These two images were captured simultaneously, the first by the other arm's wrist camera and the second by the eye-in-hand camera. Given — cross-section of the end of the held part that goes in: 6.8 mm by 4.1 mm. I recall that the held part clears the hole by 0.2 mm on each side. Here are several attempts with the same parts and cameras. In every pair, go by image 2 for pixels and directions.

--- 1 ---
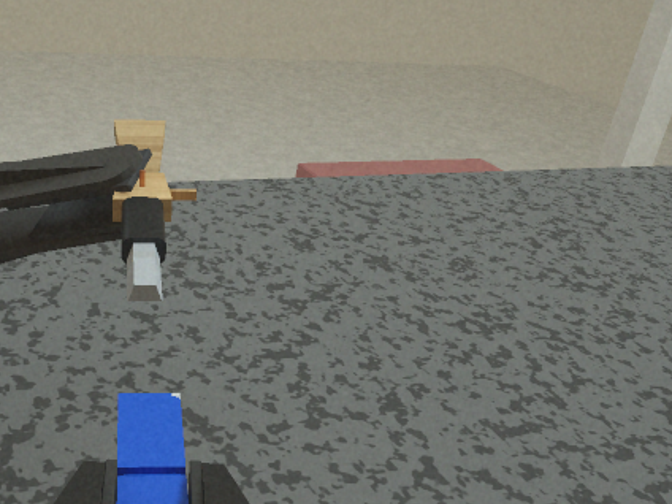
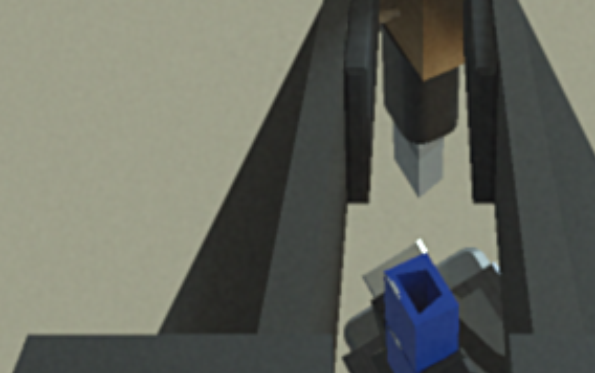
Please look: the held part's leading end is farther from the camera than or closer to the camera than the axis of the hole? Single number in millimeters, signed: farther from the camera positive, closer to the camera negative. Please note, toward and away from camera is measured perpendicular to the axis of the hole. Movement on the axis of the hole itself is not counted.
0

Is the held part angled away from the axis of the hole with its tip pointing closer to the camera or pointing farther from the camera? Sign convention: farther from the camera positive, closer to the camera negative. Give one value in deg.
0

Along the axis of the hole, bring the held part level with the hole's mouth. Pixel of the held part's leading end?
(421, 287)

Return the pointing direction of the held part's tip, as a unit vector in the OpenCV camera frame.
[0.00, 0.63, 0.78]

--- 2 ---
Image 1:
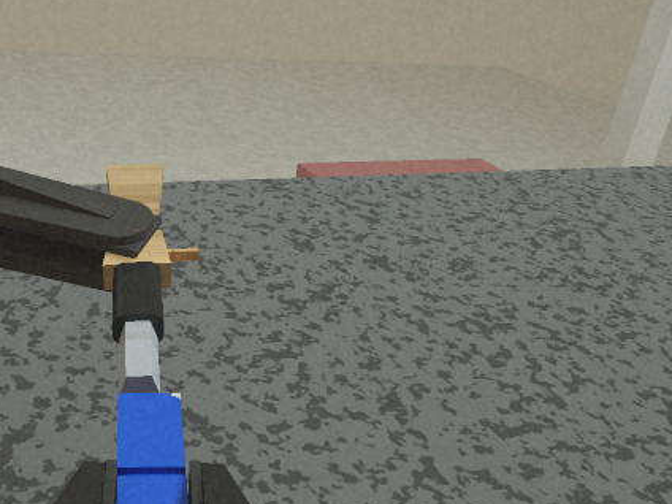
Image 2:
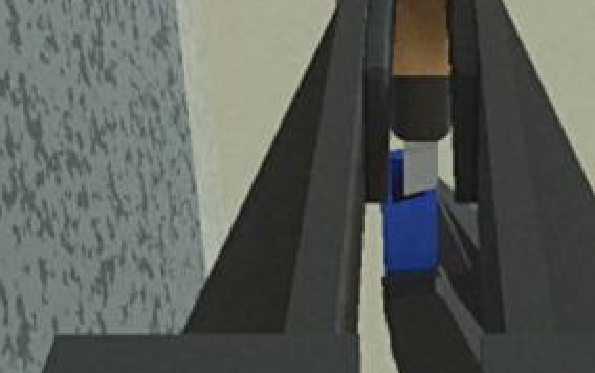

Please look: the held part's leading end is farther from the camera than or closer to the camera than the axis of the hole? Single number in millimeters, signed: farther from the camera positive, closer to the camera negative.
-1

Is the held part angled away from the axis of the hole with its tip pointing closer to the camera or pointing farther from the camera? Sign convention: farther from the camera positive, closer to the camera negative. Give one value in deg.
0

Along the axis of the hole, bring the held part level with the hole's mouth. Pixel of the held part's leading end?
(420, 189)

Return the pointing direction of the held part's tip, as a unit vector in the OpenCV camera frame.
[0.00, 0.63, 0.78]

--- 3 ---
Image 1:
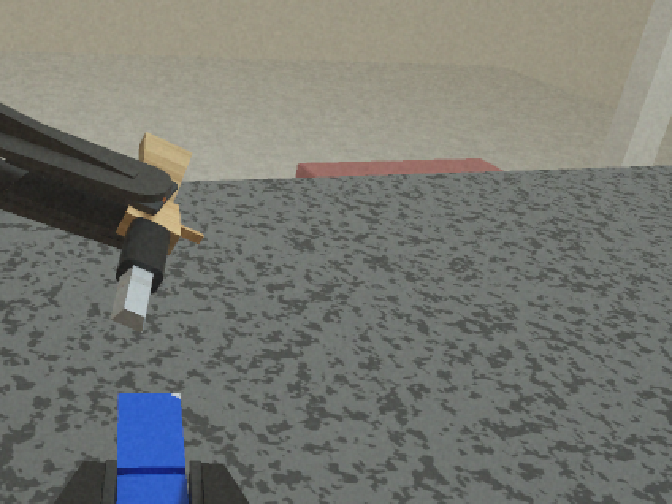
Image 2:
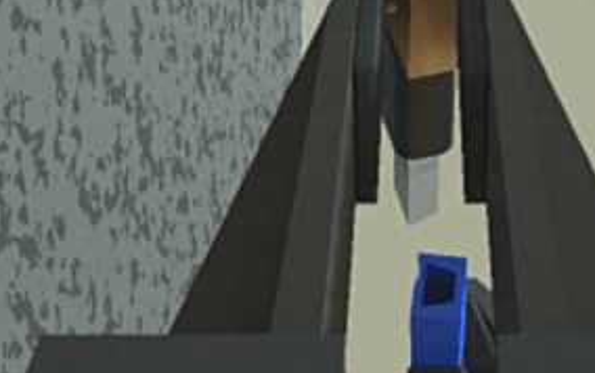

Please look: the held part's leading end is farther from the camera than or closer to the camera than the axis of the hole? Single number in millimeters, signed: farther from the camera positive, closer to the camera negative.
-2

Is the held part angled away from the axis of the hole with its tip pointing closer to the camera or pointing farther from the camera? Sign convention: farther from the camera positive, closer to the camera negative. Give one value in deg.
-8

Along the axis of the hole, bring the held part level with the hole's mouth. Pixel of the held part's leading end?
(417, 301)

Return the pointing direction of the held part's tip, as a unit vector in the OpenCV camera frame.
[-0.01, 0.73, 0.68]

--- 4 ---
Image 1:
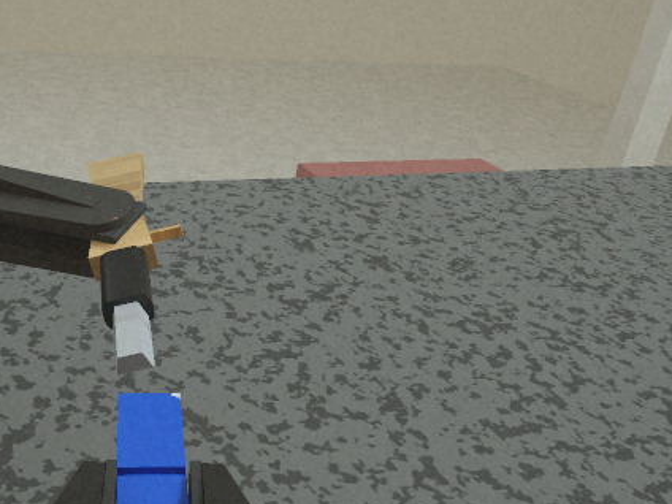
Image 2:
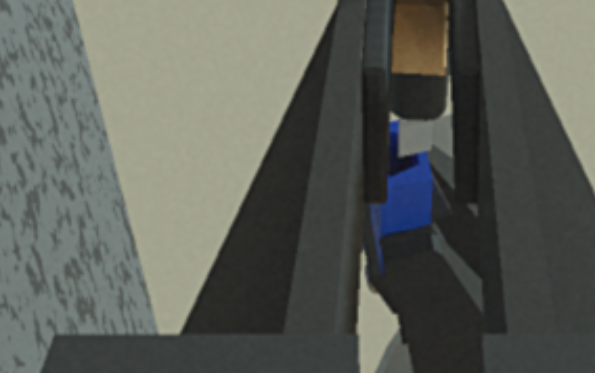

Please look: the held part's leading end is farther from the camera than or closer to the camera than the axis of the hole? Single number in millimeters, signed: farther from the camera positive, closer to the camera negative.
-2

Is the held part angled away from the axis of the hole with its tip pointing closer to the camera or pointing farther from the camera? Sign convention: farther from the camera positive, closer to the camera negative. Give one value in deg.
3

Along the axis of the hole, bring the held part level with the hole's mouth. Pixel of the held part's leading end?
(415, 165)

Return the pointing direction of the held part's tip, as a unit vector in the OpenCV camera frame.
[-0.02, 0.49, 0.87]

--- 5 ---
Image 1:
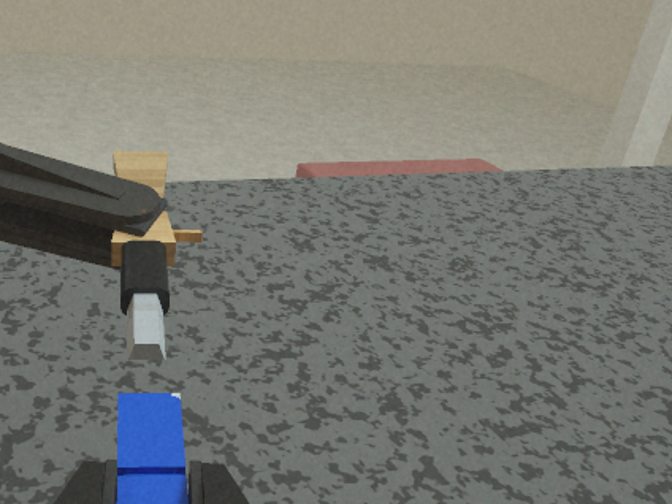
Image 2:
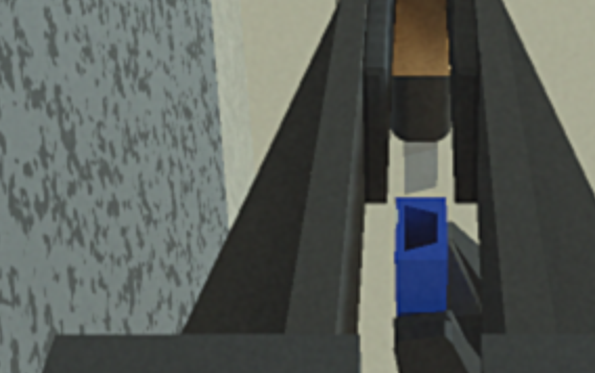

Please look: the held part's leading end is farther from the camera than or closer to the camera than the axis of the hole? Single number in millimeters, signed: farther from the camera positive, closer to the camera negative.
0

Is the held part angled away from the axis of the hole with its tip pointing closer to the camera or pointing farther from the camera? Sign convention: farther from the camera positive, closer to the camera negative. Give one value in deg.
0

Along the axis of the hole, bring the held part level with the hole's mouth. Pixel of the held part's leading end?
(420, 227)

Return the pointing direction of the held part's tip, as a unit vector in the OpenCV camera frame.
[0.00, 0.63, 0.78]
